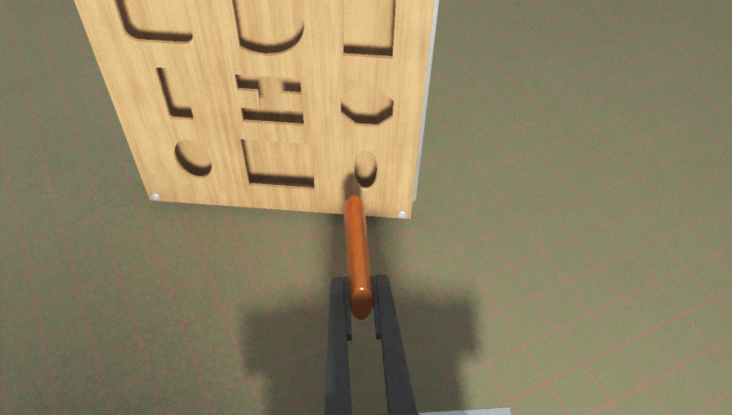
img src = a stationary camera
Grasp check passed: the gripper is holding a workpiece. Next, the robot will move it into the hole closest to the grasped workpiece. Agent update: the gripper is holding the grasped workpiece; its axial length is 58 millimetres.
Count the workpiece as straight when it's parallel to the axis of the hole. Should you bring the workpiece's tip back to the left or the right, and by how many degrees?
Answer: The right, 9°
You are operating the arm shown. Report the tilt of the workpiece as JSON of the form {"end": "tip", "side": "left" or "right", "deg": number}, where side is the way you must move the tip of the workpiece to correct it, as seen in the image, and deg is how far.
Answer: {"end": "tip", "side": "right", "deg": 9}
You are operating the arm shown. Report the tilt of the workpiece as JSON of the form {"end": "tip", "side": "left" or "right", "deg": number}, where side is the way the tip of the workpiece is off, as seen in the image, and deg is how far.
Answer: {"end": "tip", "side": "left", "deg": 9}
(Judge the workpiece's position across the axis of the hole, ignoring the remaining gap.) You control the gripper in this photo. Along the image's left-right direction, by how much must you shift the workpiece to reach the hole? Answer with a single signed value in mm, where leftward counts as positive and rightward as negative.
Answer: -3.7 mm
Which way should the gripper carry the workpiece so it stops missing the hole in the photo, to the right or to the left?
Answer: It should carry it to the right.
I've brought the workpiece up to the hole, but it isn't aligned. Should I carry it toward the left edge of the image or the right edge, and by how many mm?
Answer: The right edge, 3.7 mm
